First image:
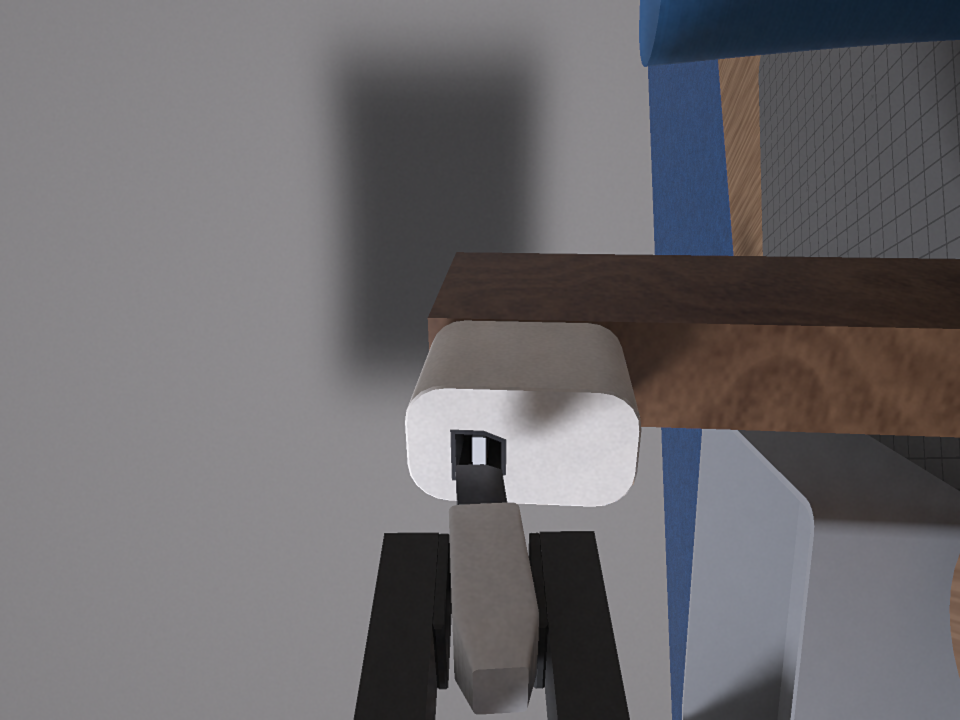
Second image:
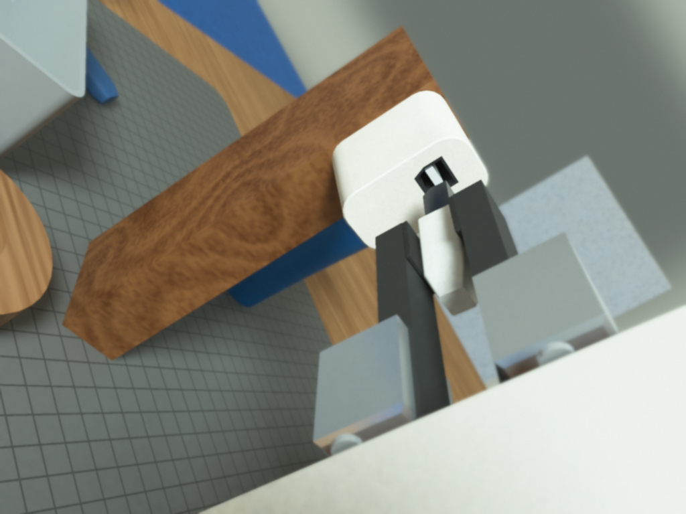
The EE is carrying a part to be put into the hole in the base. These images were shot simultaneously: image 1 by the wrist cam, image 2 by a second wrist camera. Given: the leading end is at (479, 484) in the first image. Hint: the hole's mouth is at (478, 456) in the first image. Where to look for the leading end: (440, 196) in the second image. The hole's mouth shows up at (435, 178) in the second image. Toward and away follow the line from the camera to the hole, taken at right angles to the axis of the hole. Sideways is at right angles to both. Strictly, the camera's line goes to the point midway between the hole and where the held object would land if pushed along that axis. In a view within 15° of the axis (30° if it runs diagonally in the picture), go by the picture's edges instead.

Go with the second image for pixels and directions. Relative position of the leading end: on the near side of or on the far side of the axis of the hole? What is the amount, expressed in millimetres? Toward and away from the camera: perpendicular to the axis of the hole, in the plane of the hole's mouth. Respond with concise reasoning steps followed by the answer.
The second image: leading end at (440, 196), hole at (435, 178)
The first image: leading end at (479, 484), hole at (478, 456)
Let g be the gap along the axis, d the offset away from the second image's camera, and s the offset to the right in the second image
s ≈ -0.8 mm
In the second image it looks 4.8 mm out along the axis: 0.55 g + 0.83 d = 4.8
In the first image it looks 4.4 mm out along the axis: 0.54 g - 0.84 d = 4.4
Solving: g = 8.4 mm, d = 0.2 mm
=> far side, 0.2 mm

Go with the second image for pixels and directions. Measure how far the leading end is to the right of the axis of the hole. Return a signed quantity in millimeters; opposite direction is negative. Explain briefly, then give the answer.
Leading end at (440, 196), hole at (435, 178)
Gap along the axis ≈ 8.4 mm
Pushed straight in, it lands at (432, 180)
Its miss has a component of 3.0 px left
Scale that way ≈ 3.79 px/mm
Offset = 3.0 / 3.79 = 0.8 mm
=> -0.8

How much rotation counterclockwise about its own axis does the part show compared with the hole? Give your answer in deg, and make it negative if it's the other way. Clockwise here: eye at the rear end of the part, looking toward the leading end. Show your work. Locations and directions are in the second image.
Across its leading end, its midline runs from (427, 203) to (452, 190)
Matched to the hole, that would run from (427, 203) to (452, 190)
So it's rolled about 0°
=> 0

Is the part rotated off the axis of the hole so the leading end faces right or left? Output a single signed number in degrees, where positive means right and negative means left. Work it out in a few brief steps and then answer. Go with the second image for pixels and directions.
Leading end at (440, 196)
30 mm back along its center line: (453, 276)
If it were straight, that would be at (472, 268)
The difference has a component of 20.1 px left
At about 4.57 px/mm, that's 20.1 / 4.57 = 4.4 mm
Its rear end leans asin(4.4 / 30) = 8° that way, so its leading end points right
=> +8

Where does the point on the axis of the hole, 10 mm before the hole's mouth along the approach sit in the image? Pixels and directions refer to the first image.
(473, 490)

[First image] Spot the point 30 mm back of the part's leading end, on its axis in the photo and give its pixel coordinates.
(494, 632)

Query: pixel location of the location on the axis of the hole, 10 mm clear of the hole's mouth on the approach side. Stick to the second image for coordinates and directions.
(444, 198)

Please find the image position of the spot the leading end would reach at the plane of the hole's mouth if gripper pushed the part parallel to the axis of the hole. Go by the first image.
(483, 456)
